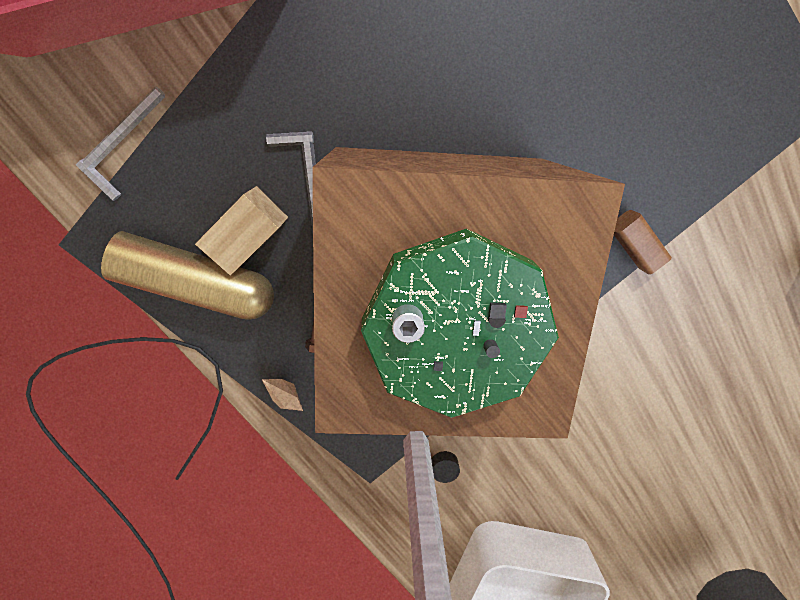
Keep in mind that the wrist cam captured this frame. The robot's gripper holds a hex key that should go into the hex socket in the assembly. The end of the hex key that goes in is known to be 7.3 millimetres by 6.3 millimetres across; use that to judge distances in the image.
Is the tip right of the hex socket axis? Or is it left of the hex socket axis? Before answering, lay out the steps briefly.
Tip at (415, 439), hex socket at (408, 328)
Gap along the axis ≈ 60.6 mm
Pushed straight in, it lands at (405, 343)
Its miss has a component of 4.8 px left
Scale that way ≈ 2.48 px/mm
Offset = 4.8 / 2.48 = 1.9 mm
Answer: left
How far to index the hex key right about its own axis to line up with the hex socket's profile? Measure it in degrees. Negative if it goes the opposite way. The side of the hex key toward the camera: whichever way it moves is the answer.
2
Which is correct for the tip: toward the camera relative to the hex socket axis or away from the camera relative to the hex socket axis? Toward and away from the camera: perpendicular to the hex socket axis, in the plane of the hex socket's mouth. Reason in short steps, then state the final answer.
Tip at (415, 439), hex socket at (408, 328)
Gap along the axis ≈ 60.6 mm
Pushed straight in, it lands at (405, 343)
Its miss has a component of 14.4 px away from the camera
Scale that way ≈ 2.23 px/mm
Offset = 14.4 / 2.23 = 6.5 mm
Answer: away
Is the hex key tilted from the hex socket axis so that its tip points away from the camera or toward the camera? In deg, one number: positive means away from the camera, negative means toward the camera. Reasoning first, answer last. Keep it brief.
If it were straight, the hex key would be seen about 38° from end-on
It's seen about 40° from end-on
Its back end leans 40 - 38 = 2° away from the camera, so its tip points toward the camera
Answer: -2
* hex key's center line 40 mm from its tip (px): (429, 564)
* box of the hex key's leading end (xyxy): [405, 431, 425, 446]
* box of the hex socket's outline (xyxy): [399, 320, 417, 336]
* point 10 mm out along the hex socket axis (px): (410, 339)
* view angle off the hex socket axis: 25°
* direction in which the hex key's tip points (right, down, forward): [-0.04, -0.39, 0.92]
